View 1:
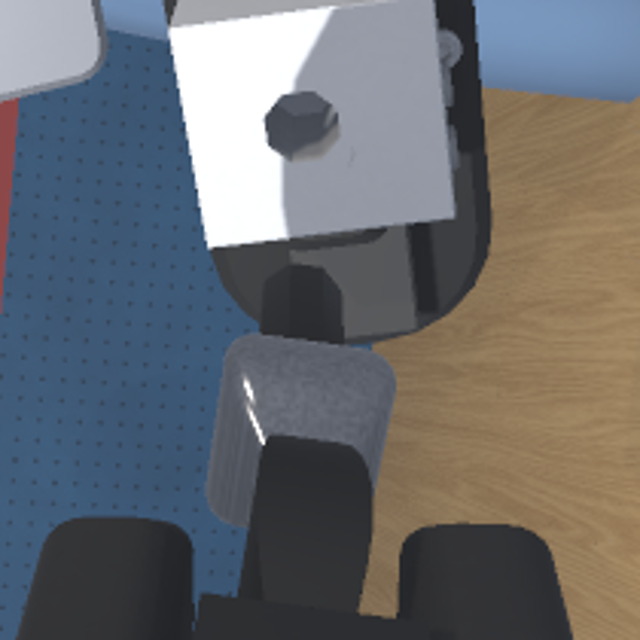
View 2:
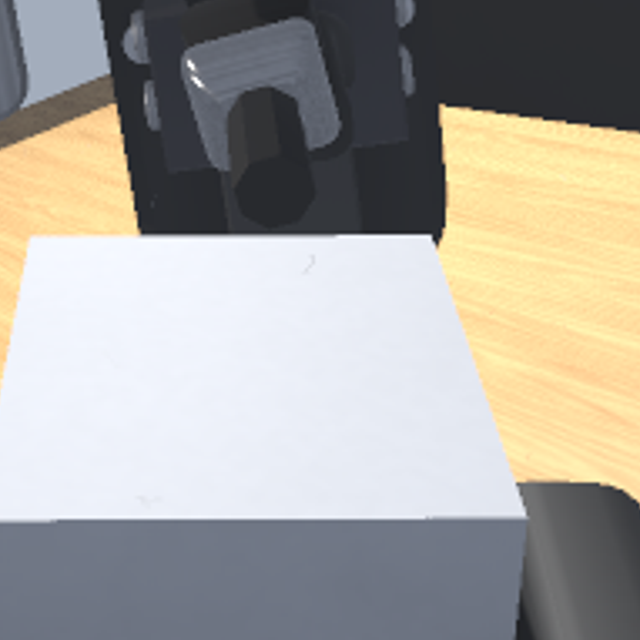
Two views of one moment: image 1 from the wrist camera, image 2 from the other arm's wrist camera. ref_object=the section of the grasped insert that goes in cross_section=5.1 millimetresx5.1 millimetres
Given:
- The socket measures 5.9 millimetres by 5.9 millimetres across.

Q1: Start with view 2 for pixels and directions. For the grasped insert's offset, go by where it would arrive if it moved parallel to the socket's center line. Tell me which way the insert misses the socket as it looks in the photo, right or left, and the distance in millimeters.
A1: Right, 4 millimeters
